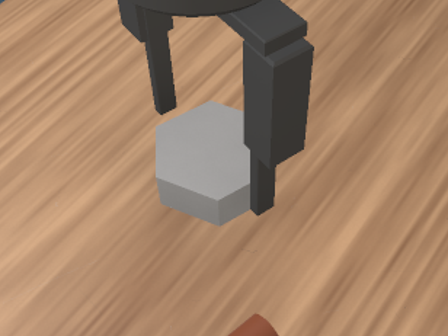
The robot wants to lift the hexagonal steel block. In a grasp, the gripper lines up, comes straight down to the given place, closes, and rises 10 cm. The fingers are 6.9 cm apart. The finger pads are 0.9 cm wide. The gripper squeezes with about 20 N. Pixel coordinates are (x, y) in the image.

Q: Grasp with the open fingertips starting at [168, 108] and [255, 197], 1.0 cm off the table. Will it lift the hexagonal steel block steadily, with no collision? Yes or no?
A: Yes
